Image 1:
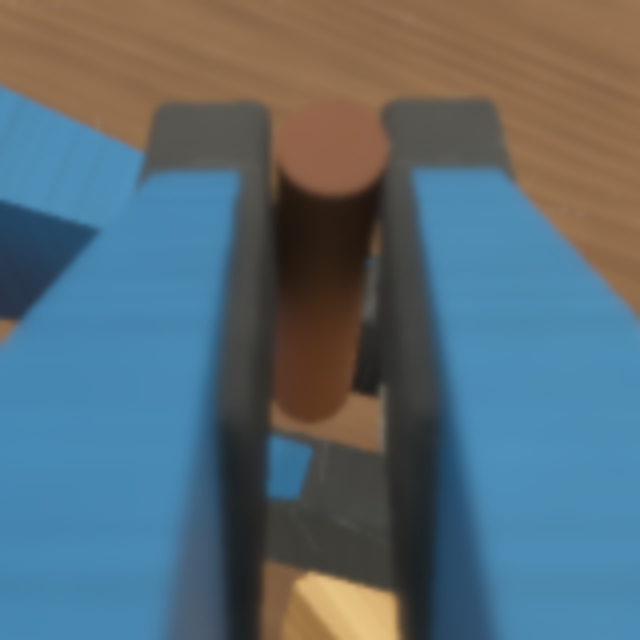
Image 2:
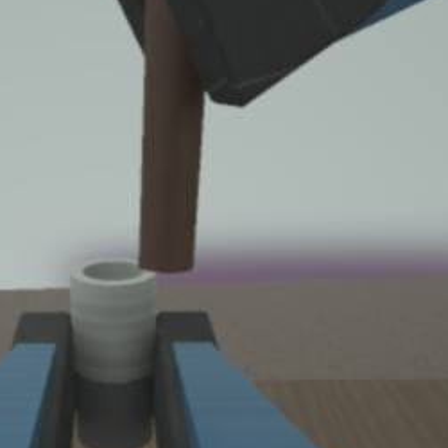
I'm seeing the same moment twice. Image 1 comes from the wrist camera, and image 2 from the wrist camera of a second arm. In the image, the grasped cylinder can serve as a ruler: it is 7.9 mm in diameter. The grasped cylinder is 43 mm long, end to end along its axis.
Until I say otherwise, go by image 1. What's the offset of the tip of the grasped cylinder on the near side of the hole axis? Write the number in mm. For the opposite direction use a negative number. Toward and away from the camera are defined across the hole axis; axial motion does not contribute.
4.7
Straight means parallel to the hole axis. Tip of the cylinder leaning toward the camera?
No
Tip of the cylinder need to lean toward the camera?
Yes
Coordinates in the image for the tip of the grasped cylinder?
x=310, y=385
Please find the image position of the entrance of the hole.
x=452, y=371
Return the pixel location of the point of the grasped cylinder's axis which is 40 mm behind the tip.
x=330, y=167
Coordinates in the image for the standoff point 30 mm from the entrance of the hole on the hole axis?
x=477, y=212
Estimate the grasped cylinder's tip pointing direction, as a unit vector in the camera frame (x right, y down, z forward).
[-0.02, 0.44, 0.90]
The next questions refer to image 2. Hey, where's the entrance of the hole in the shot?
x=113, y=270
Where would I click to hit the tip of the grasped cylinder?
x=165, y=266
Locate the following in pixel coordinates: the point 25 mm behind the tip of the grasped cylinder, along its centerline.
x=175, y=66
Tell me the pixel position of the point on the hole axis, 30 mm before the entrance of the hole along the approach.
x=111, y=61
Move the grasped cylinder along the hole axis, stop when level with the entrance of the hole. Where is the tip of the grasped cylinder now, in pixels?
x=164, y=297
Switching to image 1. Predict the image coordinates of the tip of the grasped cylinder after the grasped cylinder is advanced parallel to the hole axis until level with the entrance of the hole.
x=311, y=405
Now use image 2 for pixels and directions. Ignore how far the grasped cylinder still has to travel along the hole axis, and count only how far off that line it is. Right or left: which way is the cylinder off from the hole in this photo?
It's off to the right.
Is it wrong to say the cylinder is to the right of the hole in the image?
No
